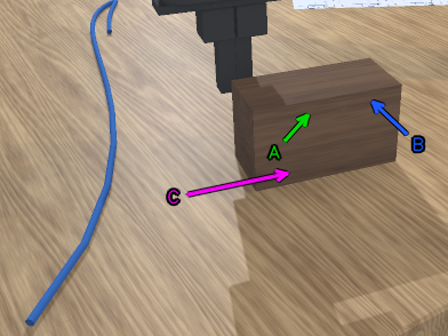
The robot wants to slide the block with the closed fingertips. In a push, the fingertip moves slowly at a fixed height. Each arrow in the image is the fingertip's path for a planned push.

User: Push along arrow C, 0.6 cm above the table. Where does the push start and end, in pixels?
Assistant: From (188, 194) to (286, 173)

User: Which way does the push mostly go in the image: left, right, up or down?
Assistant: right

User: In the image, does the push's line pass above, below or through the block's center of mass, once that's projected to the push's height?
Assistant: Below it

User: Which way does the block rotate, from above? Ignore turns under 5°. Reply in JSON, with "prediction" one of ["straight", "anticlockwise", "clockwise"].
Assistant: {"prediction": "anticlockwise"}
